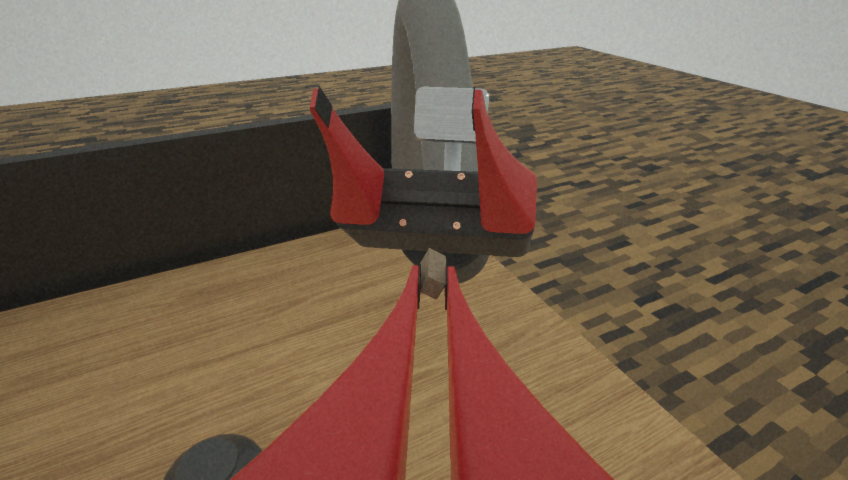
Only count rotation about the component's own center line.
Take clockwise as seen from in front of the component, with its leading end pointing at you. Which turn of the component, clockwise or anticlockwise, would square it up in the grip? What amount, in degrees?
27° clockwise

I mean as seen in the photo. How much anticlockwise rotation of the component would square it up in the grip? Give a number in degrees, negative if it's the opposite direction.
+27

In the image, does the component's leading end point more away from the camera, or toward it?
Away

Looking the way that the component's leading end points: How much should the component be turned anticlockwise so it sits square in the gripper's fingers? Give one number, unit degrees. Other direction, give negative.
+27

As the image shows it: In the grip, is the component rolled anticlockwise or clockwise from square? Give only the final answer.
Clockwise
